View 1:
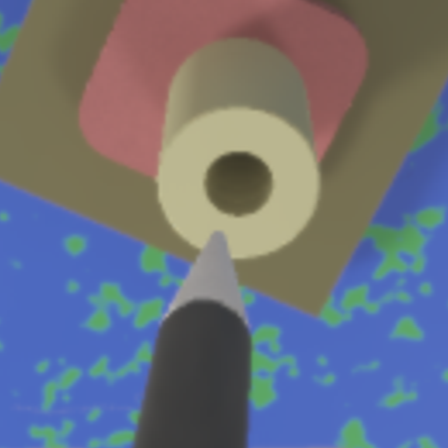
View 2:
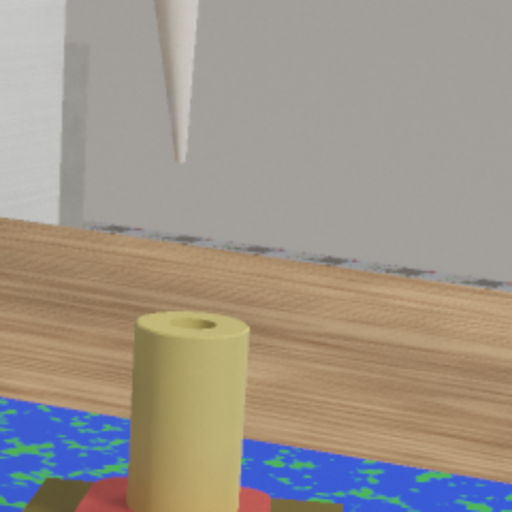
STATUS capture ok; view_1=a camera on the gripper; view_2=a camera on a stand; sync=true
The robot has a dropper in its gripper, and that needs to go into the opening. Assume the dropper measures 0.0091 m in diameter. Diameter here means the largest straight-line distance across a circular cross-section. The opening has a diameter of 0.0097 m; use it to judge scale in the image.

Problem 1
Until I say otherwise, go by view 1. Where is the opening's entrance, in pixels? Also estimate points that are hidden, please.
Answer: [238, 183]
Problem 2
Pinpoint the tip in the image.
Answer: [218, 237]
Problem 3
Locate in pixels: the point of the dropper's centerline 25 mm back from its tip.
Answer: [208, 309]
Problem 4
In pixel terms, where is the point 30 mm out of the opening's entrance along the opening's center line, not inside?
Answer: [239, 269]
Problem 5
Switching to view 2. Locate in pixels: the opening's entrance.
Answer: [192, 323]
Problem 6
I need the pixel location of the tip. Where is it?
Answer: [180, 161]
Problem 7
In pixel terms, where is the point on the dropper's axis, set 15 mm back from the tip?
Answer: [178, 82]
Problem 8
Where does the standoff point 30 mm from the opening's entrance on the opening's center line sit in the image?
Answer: [200, 171]
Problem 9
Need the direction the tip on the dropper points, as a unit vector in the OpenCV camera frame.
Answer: [0.02, 0.94, 0.35]
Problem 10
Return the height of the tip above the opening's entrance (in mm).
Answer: 32
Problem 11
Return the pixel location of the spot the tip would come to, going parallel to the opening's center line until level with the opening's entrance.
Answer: [172, 326]
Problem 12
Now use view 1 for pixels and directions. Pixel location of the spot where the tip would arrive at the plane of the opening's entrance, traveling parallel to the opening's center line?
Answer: [220, 150]
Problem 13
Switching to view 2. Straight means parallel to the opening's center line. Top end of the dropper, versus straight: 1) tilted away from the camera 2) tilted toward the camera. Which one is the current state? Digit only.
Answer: 2
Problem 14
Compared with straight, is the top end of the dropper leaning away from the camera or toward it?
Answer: Toward
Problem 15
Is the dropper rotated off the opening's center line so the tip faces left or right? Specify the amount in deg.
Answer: 4° right
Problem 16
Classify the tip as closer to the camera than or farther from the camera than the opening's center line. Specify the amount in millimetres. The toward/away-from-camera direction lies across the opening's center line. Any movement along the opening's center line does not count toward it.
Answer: 4 mm closer
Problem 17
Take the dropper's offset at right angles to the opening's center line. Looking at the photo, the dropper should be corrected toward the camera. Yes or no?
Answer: No
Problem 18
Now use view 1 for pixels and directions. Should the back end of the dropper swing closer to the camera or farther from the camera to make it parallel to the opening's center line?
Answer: farther
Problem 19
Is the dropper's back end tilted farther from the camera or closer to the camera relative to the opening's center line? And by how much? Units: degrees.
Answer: 5° closer
